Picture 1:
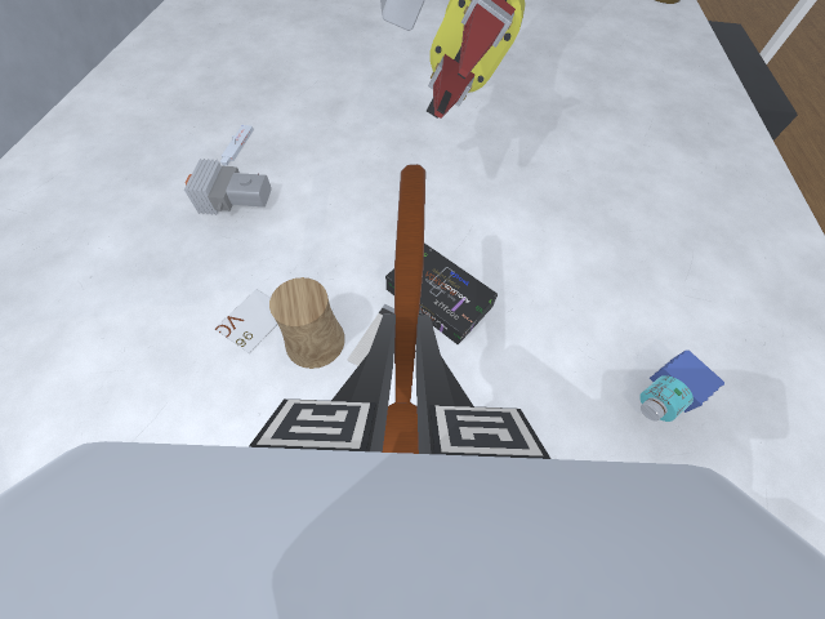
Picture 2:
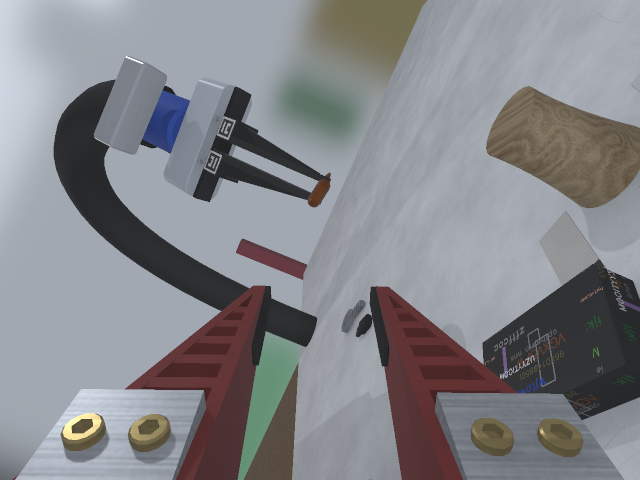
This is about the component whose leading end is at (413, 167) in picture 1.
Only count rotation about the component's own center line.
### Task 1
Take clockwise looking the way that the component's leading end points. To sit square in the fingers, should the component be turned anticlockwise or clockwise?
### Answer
Clockwise
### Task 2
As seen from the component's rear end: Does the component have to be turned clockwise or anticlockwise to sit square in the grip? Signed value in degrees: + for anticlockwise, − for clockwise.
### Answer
-9.5
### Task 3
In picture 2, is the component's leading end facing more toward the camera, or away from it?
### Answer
Toward
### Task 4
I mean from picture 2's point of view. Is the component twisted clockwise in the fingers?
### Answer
Yes
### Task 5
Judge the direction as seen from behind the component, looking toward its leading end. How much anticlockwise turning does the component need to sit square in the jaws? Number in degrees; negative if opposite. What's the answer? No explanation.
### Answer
-9.5
